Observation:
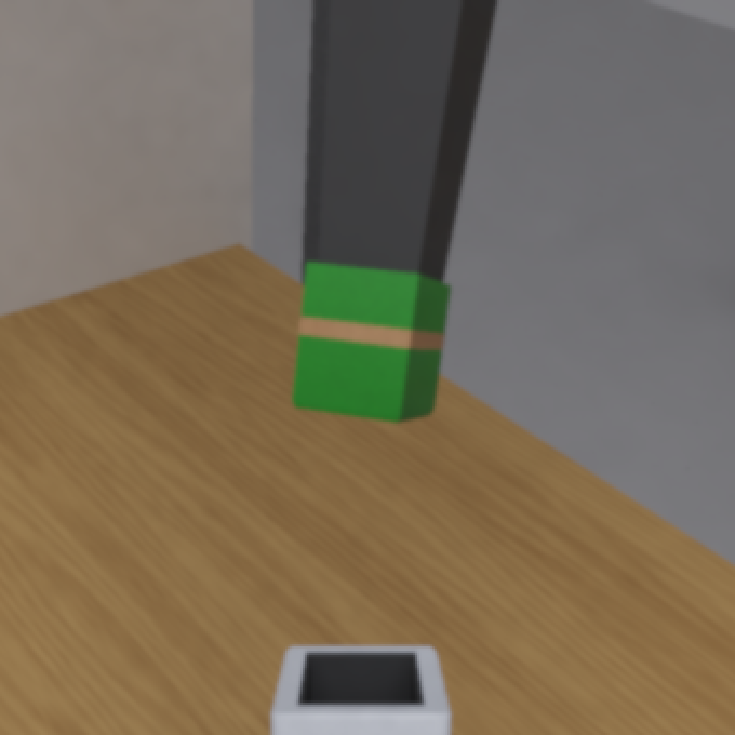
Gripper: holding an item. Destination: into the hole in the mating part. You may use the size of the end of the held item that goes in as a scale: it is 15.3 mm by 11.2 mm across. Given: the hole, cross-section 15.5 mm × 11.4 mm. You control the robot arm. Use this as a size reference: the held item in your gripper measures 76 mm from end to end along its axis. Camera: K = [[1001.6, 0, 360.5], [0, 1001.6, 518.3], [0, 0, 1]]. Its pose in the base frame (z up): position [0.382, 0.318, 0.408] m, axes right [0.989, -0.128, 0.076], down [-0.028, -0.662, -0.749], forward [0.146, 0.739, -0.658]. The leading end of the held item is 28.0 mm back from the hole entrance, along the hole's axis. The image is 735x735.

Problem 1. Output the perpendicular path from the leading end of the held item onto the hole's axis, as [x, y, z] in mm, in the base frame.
[-1.1, -2.9, 1.7]

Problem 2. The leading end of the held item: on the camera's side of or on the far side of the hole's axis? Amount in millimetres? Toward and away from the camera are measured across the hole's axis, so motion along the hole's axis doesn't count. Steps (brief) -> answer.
Leading end at (366, 411), hole at (361, 676)
Gap along the axis ≈ 28.0 mm
Pushed straight in, it lands at (366, 665)
Its miss has a component of 10.9 px away from the camera
Scale that way ≈ 3.11 px/mm
Offset = 10.9 / 3.11 = 3.5 mm
Final answer: 3.5 mm to the far side

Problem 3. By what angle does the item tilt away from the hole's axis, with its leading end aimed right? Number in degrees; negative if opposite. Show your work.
Leading end at (366, 411)
30 mm back along its center line: (402, 111)
If it were straight, that would be at (366, 109)
The difference has a component of 36.3 px right
At about 10.05 px/mm, that's 36.3 / 10.05 = 3.6 mm
Its rear end leans asin(3.6 / 30) = 7° that way, so its leading end points left
Final answer: -7

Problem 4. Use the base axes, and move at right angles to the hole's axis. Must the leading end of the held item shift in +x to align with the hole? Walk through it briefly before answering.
Move right ≈ -0.6 mm, along [0.99, -0.13, 0.08]
Move away from the camera ≈ -3.5 mm, along [0.15, 0.85, -0.50]
x: -0.6 × 0.99 + -3.5 × 0.15 = -1.1 mm
Final answer: No

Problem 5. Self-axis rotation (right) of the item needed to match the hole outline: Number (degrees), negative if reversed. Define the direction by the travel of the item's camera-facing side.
17

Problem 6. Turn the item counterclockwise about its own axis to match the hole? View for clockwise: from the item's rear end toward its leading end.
Yes

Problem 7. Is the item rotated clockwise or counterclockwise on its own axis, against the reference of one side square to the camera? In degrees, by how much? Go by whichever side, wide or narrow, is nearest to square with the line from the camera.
16 degrees clockwise

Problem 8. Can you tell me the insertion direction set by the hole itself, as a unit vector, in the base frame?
[0.00, -0.51, -0.86]

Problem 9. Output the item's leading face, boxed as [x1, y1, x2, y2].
[295, 401, 430, 423]

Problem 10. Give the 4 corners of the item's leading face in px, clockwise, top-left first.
(295, 407), (339, 401), (430, 415), (397, 423)

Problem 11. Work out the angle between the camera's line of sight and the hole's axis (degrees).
70

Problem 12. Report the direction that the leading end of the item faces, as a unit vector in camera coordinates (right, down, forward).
[-0.12, 0.97, 0.19]

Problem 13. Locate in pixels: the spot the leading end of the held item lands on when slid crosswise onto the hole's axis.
(361, 414)

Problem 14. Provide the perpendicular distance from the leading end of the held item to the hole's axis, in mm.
3.6
